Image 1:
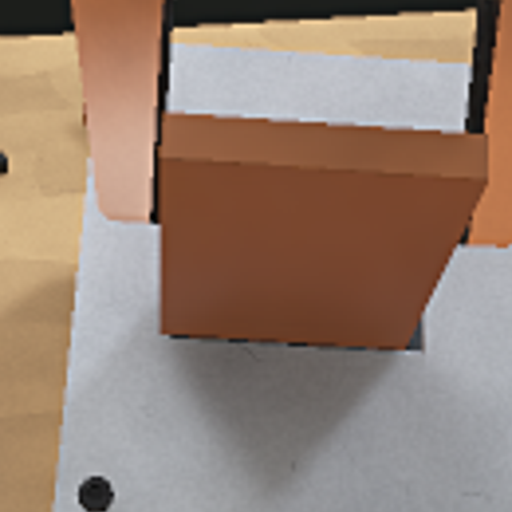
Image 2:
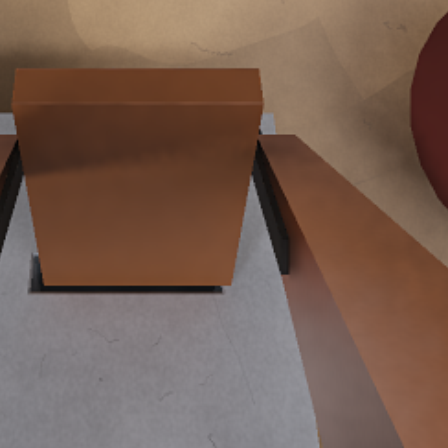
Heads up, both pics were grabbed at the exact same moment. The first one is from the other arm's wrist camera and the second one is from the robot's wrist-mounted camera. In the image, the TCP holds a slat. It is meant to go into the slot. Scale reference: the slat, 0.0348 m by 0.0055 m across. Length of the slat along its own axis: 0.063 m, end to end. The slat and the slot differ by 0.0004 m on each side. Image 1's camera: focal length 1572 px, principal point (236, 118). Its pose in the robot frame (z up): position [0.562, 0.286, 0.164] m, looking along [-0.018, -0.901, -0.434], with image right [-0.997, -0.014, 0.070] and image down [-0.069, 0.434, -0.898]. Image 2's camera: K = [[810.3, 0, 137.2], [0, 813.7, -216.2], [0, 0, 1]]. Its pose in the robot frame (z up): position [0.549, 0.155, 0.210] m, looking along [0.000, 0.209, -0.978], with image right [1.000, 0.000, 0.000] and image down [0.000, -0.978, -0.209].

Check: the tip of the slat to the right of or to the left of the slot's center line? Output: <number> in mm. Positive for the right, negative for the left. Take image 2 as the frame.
2
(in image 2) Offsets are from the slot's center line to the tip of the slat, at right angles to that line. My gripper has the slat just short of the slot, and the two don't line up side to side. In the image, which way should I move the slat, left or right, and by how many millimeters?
Left, 2 mm
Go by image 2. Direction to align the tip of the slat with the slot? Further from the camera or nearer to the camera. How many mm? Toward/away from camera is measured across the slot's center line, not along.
0 mm
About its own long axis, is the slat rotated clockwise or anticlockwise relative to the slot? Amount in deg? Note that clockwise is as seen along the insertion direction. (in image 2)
0°
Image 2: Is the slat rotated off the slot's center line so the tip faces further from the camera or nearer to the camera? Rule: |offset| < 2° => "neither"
neither
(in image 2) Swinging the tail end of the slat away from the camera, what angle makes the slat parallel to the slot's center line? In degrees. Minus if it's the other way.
0
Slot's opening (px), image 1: (297, 321)
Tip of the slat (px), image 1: (282, 323)
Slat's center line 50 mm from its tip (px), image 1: (314, 190)
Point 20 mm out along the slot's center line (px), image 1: (310, 275)
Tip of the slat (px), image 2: (137, 269)
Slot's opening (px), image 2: (126, 272)
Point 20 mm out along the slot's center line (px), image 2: (125, 225)
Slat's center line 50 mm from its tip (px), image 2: (137, 132)
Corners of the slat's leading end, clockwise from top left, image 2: (46, 253), (228, 253), (231, 286), (44, 286)
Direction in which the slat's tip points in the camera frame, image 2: [0.00, 0.78, 0.62]
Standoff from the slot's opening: 0 mm
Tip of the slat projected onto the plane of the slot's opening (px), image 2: (137, 270)
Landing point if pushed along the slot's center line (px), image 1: (282, 323)
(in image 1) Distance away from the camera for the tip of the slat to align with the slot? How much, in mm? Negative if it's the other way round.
1
